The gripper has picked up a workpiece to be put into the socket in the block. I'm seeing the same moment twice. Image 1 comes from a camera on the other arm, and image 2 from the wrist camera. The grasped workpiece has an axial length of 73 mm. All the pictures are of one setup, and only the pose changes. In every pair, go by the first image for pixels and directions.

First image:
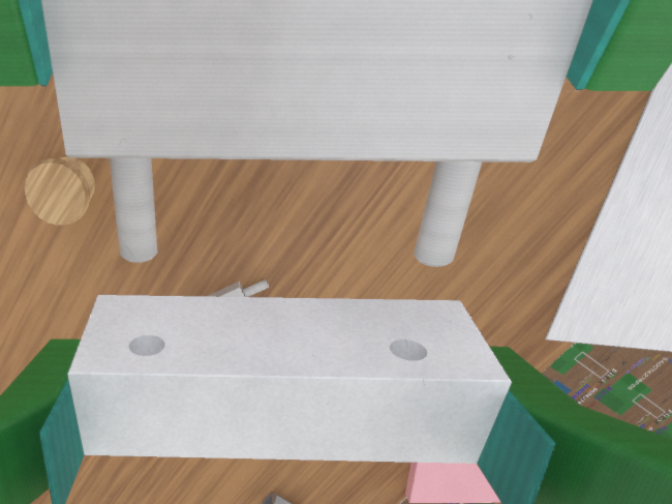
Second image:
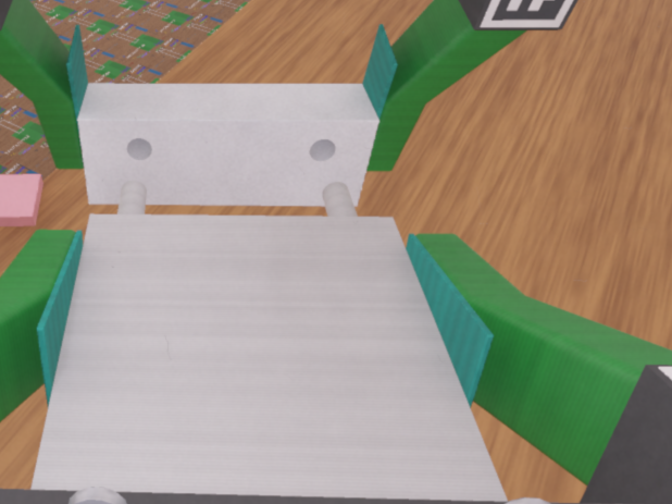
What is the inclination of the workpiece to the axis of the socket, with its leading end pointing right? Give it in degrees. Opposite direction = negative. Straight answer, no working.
0
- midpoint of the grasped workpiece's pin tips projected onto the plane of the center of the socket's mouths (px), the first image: [276, 347]
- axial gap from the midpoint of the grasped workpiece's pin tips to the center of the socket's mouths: 17 mm

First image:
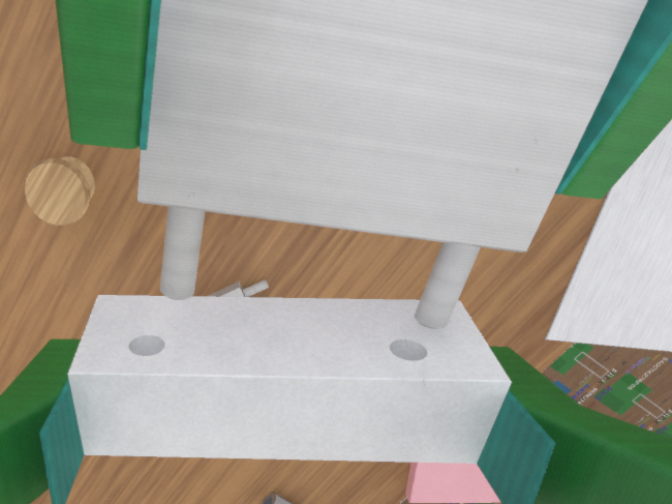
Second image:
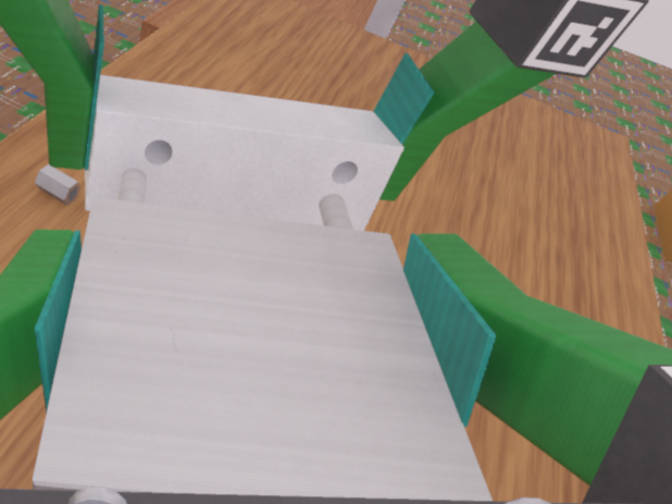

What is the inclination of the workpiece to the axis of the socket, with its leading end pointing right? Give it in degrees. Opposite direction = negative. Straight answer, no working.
-7
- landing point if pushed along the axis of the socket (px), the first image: [303, 333]
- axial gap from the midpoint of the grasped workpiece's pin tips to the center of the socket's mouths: 5 mm

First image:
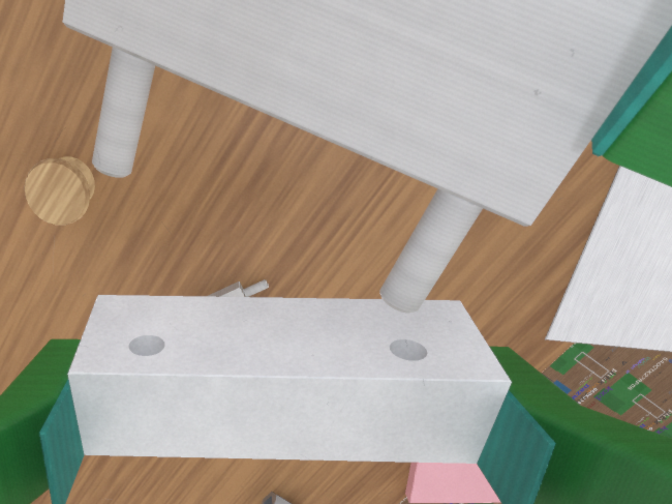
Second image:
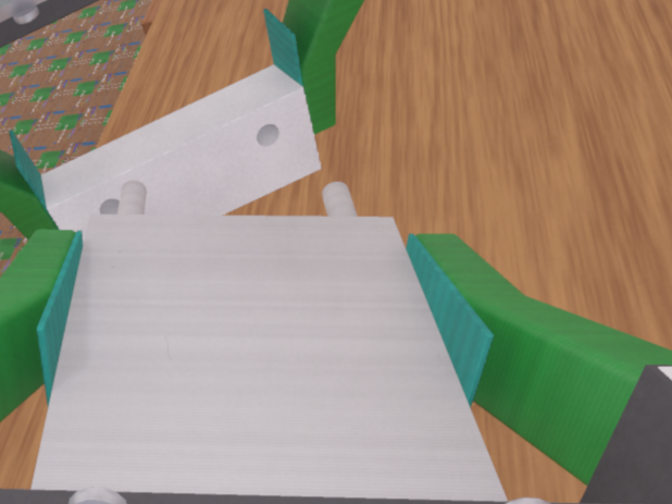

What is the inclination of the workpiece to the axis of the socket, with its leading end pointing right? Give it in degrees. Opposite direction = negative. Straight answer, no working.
-17
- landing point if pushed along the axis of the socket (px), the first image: [243, 362]
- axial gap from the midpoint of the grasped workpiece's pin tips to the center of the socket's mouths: 22 mm

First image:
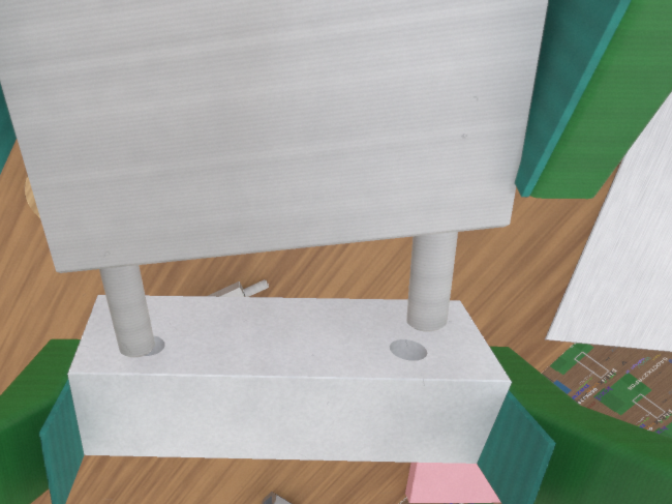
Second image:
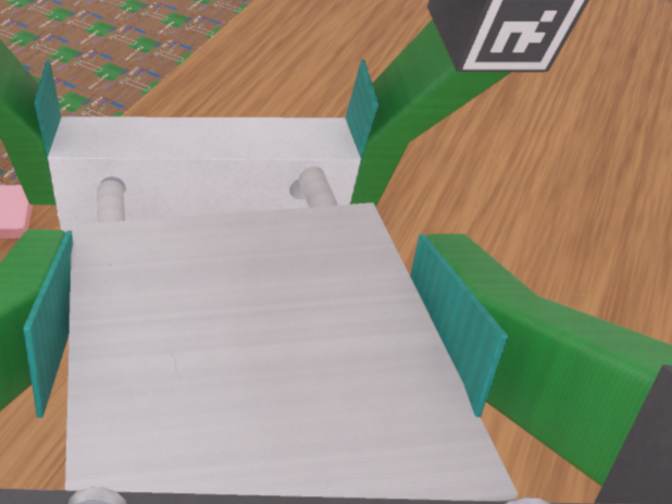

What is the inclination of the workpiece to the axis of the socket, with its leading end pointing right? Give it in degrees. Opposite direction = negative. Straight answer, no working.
8
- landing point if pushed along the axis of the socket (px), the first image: [275, 369]
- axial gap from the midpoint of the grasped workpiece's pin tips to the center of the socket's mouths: 6 mm

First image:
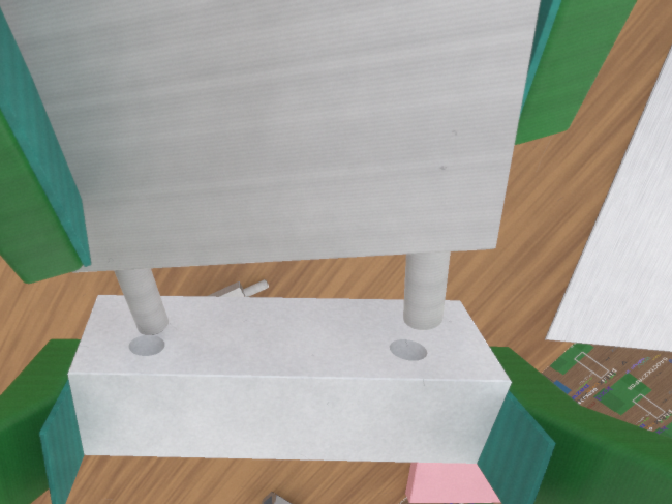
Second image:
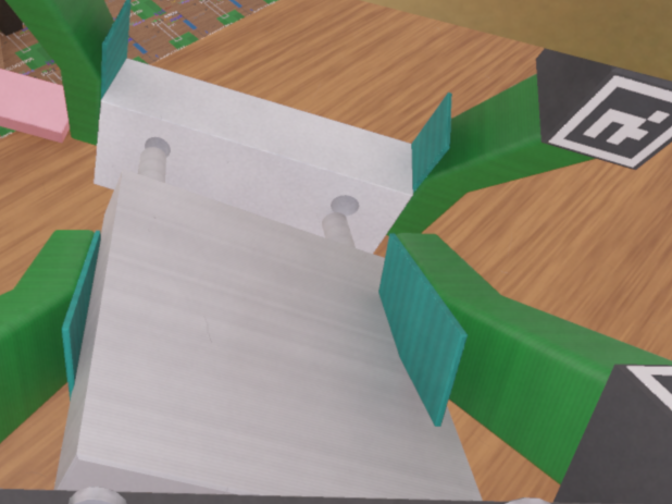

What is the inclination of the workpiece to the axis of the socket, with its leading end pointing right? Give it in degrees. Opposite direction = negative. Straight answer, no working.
11
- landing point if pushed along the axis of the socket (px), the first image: [276, 347]
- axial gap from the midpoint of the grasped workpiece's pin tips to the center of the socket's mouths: 5 mm
